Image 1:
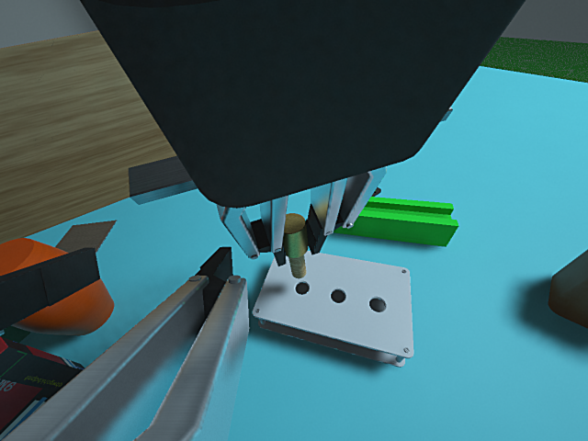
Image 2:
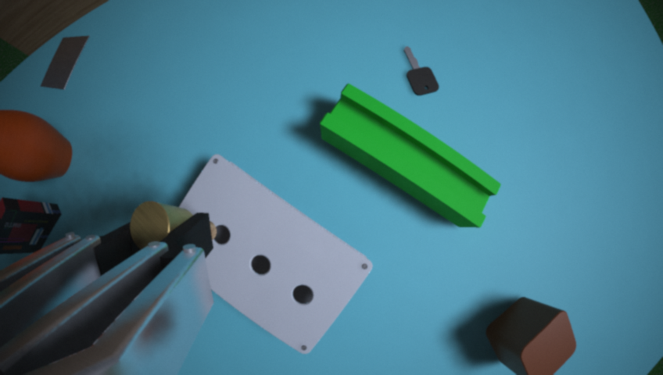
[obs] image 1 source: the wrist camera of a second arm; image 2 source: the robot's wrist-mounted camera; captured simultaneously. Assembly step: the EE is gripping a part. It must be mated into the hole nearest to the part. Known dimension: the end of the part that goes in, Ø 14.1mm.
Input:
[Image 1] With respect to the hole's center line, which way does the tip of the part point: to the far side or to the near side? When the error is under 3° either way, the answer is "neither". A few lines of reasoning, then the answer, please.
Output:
If it were straight, the part would be seen about 32° from end-on
It's seen about 34° from end-on
Its tail end leans 34 - 32 = 2° to the far side, so its tip points to the near side
Final answer: neither
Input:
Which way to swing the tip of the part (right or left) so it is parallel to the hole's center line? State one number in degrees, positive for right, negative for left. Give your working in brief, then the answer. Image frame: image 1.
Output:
Tip at (299, 273)
50 mm back along its center line: (293, 238)
If it were straight, that would be at (294, 240)
The difference has a component of 0.7 px left
At about 1.23 px/mm, that's 0.7 / 1.23 = 0.6 mm
Its tail end leans asin(0.6 / 50) = 1° that way, so its tip points right
Final answer: -1
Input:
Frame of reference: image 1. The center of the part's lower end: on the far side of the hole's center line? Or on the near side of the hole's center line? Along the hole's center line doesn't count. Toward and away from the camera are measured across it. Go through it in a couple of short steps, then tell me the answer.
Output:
Image 1: tip at (299, 273), hole at (301, 287)
Image 2: tip at (207, 231), hole at (220, 234)
Let g be the gap along the axis, d the offset away from image 1's camera, and s the offset to the right in image 1
s ≈ -0.6 mm
In image 1 it looks 13.5 mm out along the axis: 0.47 g + 0.88 d = 13.5
In image 2 it looks 8.1 mm out along the axis: 0.37 g - 0.32 d - 0.87 s = 8.1
Solving: g = 23.1 mm, d = 3.0 mm
Final answer: Far side
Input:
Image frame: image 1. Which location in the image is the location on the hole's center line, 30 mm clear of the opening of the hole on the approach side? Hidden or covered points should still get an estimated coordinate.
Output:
(299, 272)
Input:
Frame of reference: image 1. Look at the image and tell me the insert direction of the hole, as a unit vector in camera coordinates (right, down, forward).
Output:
[0.11, 0.69, 0.72]
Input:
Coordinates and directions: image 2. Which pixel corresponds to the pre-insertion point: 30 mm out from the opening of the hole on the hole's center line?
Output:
(203, 236)
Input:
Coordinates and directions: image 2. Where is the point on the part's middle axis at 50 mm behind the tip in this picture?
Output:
(168, 228)
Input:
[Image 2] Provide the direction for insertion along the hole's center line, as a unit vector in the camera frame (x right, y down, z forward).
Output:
[0.01, 0.13, 0.99]
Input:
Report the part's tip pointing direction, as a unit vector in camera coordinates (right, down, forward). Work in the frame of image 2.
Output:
[0.01, 0.18, 0.98]
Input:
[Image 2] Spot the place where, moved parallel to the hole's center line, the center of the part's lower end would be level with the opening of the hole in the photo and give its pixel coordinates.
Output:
(220, 230)
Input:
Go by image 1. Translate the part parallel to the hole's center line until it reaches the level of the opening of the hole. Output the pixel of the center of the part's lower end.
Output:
(300, 285)
